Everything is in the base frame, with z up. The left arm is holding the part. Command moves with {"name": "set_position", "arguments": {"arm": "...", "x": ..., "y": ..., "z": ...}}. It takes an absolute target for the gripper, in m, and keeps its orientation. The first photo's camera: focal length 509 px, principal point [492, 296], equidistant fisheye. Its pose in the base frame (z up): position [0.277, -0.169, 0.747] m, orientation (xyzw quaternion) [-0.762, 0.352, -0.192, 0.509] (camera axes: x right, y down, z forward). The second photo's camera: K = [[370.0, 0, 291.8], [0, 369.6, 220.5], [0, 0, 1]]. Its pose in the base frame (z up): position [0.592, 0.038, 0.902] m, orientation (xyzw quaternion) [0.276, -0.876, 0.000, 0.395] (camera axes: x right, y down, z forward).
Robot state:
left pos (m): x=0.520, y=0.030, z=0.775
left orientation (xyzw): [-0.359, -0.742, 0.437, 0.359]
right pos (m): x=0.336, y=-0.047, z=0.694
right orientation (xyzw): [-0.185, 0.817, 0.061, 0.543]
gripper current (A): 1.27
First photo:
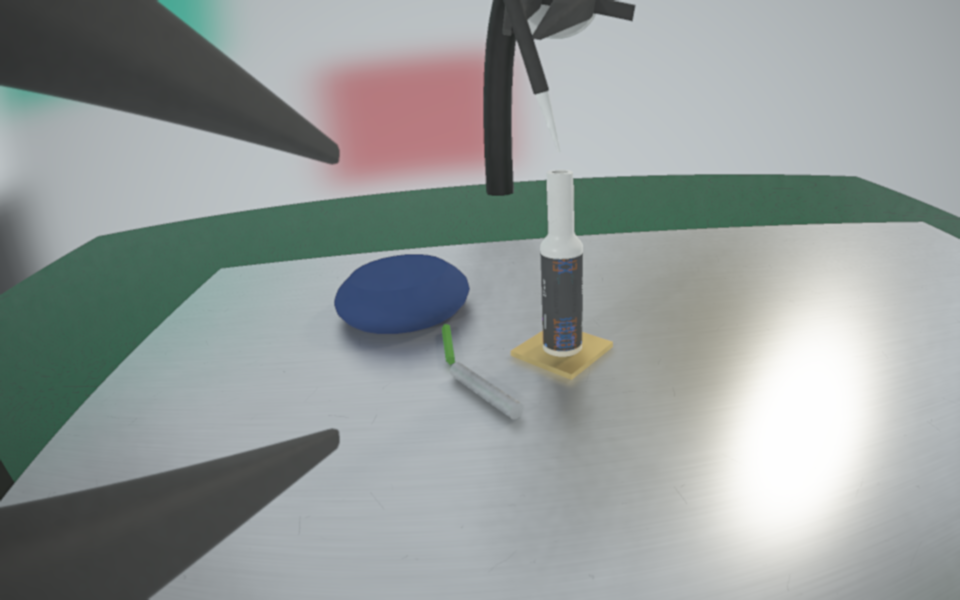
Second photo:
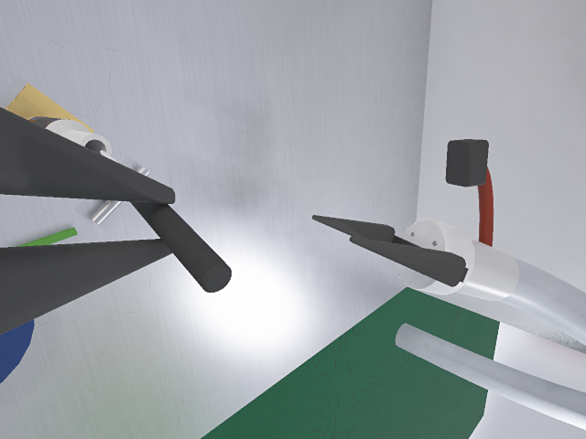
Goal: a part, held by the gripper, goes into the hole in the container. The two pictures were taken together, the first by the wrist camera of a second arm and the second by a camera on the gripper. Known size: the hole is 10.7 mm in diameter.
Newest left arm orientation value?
[-0.359, -0.742, 0.437, 0.359]
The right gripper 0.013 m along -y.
{"name": "set_position", "arguments": {"arm": "right", "x": 0.336, "y": -0.060, "z": 0.694}}
